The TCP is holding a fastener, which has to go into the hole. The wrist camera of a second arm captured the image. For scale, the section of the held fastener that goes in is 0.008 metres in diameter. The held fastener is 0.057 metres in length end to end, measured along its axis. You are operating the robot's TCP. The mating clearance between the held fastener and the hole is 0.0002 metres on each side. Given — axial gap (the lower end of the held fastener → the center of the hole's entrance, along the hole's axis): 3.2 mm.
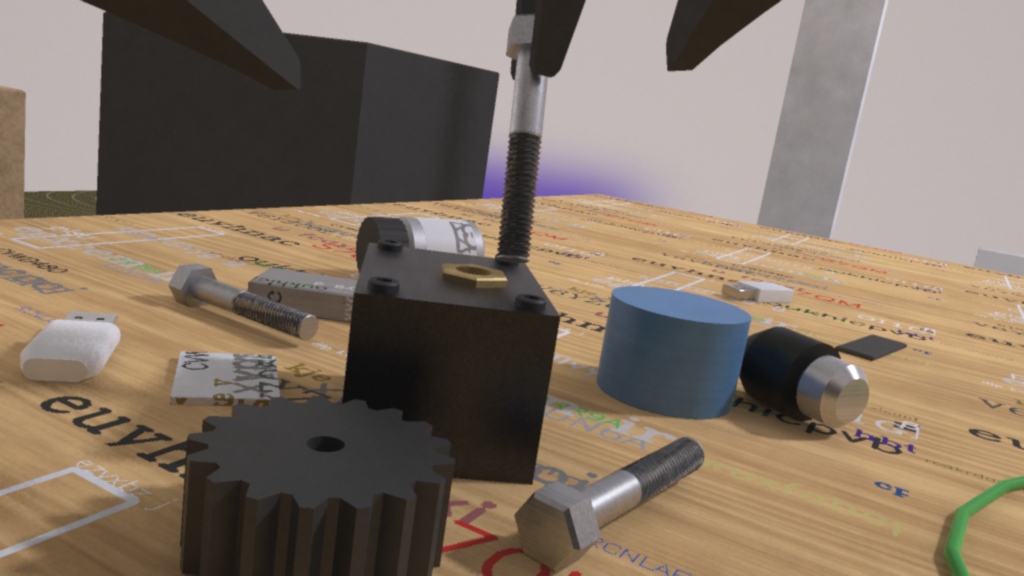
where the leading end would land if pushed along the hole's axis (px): [510, 273]
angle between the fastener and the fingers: 14°
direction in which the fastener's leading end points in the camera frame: [-0.10, 0.99, -0.11]
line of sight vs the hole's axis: 79°
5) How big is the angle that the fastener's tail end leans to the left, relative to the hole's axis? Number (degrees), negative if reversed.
2
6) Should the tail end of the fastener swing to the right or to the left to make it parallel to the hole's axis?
right
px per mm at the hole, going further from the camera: 0.9
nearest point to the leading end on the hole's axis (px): [476, 257]
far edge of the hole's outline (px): [475, 267]
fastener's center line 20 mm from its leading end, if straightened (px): [525, 173]
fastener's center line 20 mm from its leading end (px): [521, 175]
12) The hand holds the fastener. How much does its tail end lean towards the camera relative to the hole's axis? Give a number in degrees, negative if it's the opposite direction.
-19
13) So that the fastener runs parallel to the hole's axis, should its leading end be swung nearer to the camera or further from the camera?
further
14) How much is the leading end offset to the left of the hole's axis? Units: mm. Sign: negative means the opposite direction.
-8.4
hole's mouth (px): [474, 270]
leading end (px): [512, 260]
